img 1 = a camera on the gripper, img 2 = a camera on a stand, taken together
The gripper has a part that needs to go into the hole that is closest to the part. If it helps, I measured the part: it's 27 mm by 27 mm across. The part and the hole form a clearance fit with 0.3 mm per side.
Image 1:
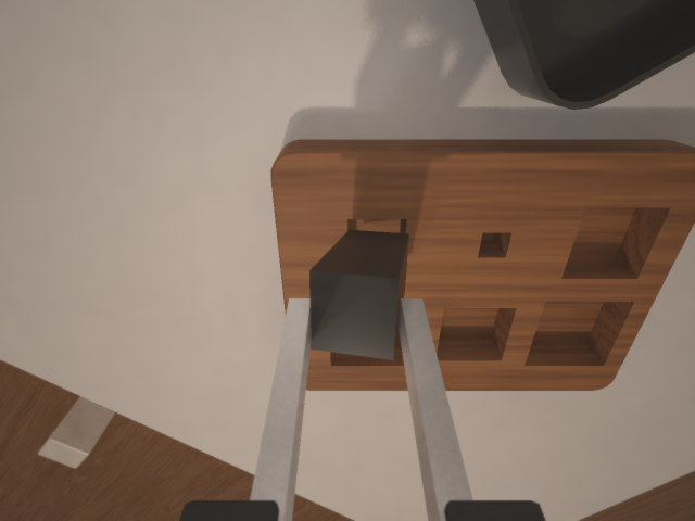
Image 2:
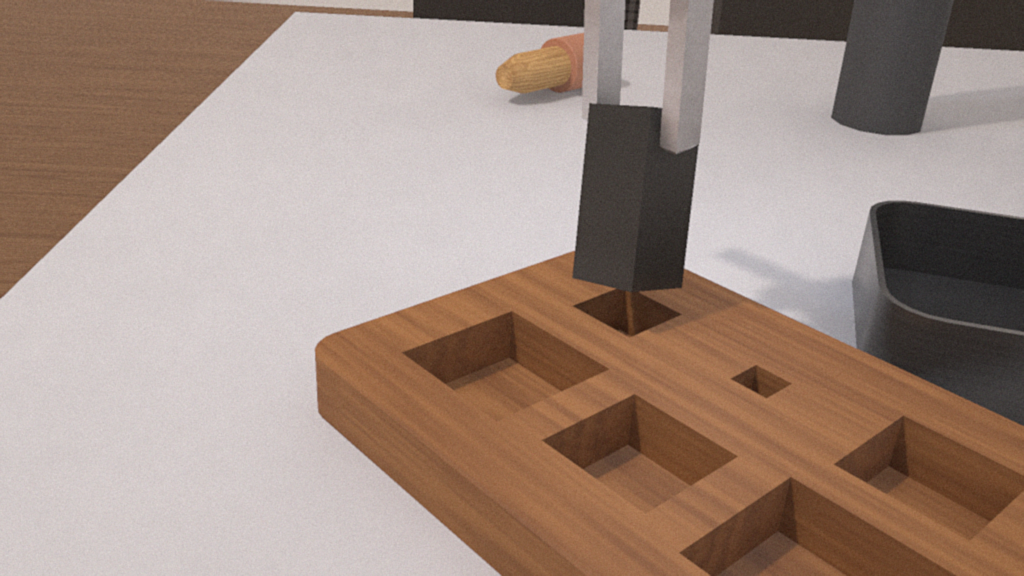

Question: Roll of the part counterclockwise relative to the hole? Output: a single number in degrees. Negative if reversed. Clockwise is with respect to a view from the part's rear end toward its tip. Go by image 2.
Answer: 0.0

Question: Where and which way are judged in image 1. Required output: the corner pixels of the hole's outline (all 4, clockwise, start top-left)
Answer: (347, 219), (407, 219), (402, 269), (347, 269)

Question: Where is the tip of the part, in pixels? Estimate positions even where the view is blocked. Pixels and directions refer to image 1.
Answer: (377, 260)

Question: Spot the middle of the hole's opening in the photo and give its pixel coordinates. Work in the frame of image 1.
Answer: (376, 245)

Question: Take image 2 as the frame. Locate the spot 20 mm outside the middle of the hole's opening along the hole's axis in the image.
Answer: (633, 259)

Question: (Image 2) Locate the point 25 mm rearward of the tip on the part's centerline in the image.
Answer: (634, 211)

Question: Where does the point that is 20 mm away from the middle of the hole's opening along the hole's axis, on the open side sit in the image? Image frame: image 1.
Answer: (379, 267)

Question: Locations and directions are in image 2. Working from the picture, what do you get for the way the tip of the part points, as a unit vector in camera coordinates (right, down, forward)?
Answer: [-0.09, 0.98, 0.17]

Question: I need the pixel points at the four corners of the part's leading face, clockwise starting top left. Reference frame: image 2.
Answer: (572, 278), (623, 274), (682, 288), (631, 292)

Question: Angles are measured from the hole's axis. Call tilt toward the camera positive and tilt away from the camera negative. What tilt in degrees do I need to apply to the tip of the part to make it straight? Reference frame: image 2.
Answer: -17.8°

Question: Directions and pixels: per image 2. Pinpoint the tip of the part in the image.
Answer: (626, 283)

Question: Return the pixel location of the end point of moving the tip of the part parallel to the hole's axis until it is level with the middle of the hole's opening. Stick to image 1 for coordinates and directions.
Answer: (375, 248)

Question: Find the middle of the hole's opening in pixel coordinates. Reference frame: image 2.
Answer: (627, 310)

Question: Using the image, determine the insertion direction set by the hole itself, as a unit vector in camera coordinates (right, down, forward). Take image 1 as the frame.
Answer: [0.00, -0.50, 0.86]

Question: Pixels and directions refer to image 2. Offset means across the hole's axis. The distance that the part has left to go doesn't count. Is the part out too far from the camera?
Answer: No

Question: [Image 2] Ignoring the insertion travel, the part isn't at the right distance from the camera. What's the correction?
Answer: Move it farther from the camera.

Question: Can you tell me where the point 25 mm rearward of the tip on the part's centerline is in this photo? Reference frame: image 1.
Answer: (369, 278)

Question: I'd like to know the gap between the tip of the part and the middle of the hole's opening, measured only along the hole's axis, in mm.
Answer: 11

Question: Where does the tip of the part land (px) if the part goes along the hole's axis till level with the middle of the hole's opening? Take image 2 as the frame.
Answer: (623, 311)
